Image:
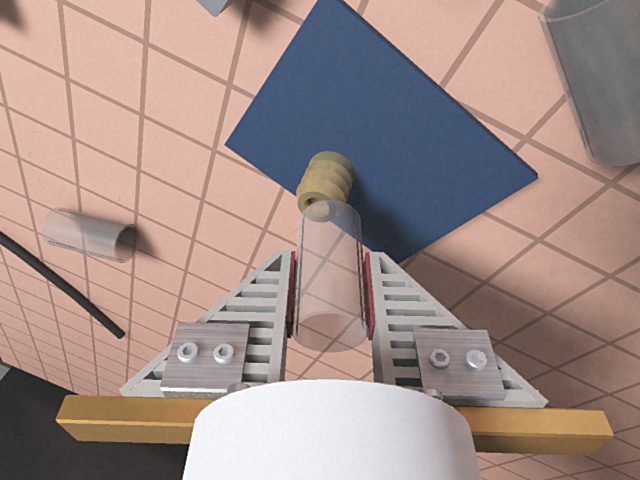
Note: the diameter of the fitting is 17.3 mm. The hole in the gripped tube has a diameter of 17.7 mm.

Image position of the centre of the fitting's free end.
[316, 207]
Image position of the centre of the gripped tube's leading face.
[329, 222]
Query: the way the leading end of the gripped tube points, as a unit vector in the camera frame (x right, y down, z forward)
[0.03, -0.72, 0.69]
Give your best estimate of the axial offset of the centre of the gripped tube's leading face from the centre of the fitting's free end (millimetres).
3.8 mm
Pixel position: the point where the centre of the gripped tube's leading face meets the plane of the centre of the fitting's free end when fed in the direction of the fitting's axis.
[332, 214]
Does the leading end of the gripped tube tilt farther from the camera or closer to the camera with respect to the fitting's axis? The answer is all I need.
Farther
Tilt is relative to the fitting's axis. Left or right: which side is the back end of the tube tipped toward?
Right
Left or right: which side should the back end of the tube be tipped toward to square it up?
Left
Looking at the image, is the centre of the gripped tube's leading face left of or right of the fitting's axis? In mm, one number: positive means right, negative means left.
5.7
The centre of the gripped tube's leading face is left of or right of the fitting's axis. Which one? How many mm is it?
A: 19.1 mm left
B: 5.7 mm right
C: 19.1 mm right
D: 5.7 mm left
B
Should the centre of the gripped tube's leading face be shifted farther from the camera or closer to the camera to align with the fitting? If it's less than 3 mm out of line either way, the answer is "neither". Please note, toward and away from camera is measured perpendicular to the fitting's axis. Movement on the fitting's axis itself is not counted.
neither
